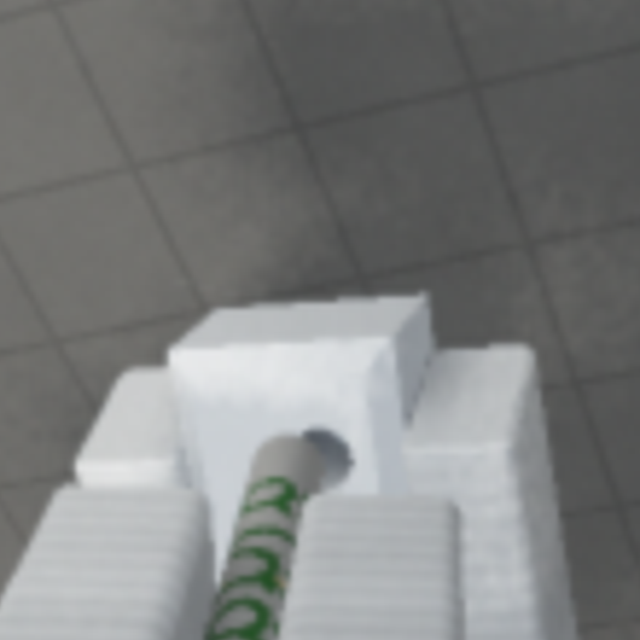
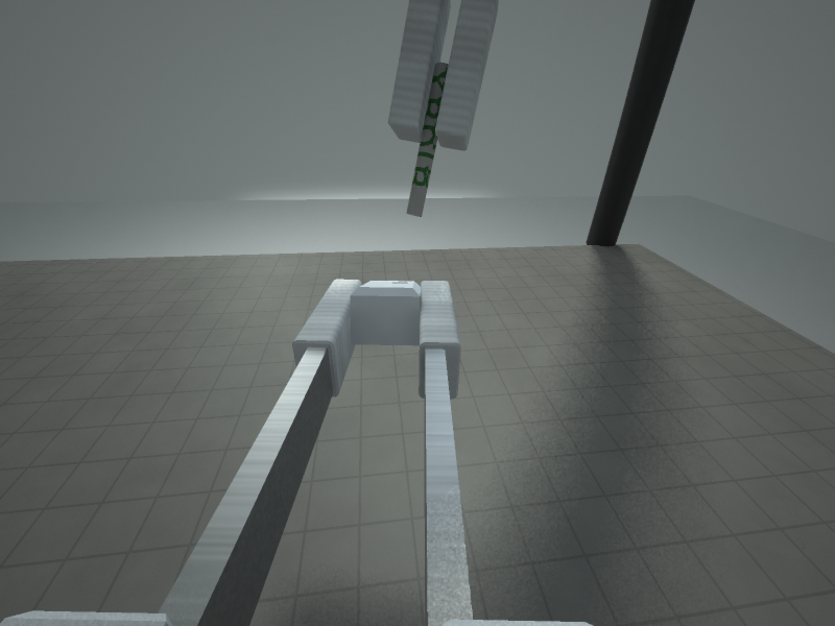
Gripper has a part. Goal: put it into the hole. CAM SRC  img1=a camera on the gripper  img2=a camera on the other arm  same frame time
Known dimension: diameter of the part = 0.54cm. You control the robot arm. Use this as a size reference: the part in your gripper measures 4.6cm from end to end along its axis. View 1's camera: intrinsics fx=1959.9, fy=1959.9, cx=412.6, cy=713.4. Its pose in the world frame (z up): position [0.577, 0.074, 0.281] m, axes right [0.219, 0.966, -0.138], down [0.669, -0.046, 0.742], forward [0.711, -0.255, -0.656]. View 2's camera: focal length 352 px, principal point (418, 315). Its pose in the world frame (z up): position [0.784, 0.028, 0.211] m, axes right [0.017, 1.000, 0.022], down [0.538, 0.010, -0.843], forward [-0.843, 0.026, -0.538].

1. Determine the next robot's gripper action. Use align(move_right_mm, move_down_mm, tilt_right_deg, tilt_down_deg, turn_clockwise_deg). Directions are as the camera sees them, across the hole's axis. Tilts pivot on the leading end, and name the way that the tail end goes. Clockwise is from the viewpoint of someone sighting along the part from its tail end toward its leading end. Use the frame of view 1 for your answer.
align(-3.5, 7.0, -11, 0, 0)

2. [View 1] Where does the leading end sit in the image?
(288, 469)

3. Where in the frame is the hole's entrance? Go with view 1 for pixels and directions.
(321, 459)

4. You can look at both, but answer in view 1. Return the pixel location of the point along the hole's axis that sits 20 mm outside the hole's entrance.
(255, 542)

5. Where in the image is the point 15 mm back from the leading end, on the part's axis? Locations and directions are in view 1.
(271, 545)

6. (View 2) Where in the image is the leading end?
(414, 215)

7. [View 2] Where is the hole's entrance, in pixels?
(399, 282)

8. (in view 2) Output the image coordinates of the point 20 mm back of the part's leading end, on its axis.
(426, 153)

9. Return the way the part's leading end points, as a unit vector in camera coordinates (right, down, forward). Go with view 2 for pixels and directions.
[-0.21, 0.96, 0.21]

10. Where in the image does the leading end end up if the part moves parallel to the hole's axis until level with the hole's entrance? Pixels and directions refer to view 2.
(413, 281)

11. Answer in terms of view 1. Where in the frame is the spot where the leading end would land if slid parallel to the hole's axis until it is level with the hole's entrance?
(360, 381)

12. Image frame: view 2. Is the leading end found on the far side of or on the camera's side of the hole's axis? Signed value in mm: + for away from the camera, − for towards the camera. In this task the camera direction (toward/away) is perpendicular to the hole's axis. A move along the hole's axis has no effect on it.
+6.4

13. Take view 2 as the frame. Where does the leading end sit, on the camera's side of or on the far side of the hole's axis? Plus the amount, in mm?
6.4 mm to the far side
